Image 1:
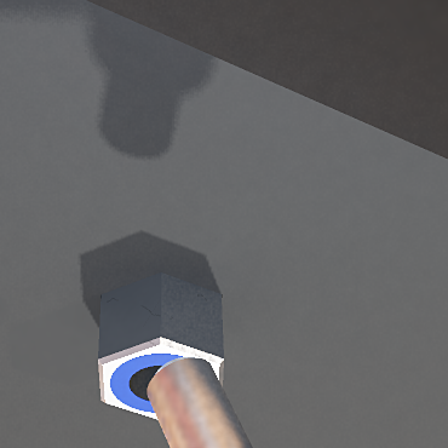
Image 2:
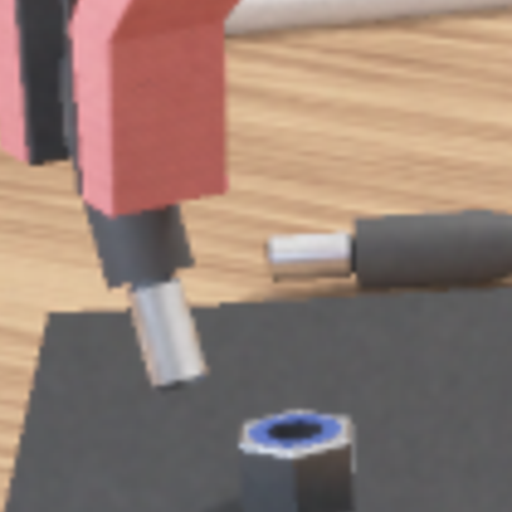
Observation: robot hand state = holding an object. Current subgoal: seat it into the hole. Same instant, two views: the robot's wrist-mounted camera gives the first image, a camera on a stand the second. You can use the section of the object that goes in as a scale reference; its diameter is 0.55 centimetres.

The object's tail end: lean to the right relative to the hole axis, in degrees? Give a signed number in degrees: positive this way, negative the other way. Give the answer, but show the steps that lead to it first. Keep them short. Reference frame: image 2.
Tip at (181, 387)
10 mm back along its center line: (154, 287)
If it were straight, that would be at (174, 289)
The difference has a component of 20.0 px to the left
At about 10.36 px/mm, that's 20.0 / 10.36 = 1.9 mm
Its tail end leans asin(1.9 / 10) = 11° that way, so its tip points to the right
Answer: -11

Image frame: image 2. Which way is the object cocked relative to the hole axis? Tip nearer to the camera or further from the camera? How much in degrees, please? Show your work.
If it were straight, the object would be seen about 70° from end-on
It's seen about 88° from end-on
Its tail end leans 88 - 70 = 18° further from the camera, so its tip points nearer to the camera
Answer: 18° nearer

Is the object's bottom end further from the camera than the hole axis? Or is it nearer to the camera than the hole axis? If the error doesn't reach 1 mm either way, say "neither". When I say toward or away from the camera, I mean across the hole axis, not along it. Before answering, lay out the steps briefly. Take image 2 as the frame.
Image 2: tip at (181, 387), hole at (295, 431)
Image 1: tip at (176, 373), hole at (161, 383)
Let g be the gap along the axis, d the offset away from image 2's camera, and s the offset to the right in image 2
s ≈ -10.7 mm
In image 2 it looks 5.0 mm out along the axis: 0.94 g + 0.34 d = 5.0
In image 1 it looks 1.2 mm across the axis (right is positive): 0.9 d - 0.43 s = 1.2
Solving: g = 6.7 mm, d = -3.8 mm
Answer: nearer

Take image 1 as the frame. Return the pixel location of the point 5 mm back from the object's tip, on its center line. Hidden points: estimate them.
(200, 424)

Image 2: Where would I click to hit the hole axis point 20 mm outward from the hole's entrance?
(281, 237)

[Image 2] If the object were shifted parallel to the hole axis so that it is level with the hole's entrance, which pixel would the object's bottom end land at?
(186, 452)

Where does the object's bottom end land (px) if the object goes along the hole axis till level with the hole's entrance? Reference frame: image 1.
(176, 304)

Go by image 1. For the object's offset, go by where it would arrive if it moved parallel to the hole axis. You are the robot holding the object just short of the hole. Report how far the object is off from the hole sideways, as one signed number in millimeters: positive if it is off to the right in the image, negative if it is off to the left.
+1.3 mm

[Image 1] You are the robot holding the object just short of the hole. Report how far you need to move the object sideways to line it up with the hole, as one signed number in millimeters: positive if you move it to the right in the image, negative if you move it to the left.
-1.3 mm

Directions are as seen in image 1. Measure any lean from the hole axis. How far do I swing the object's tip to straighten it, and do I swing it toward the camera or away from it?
3°, toward the camera

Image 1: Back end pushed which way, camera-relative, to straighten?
Away from the camera.
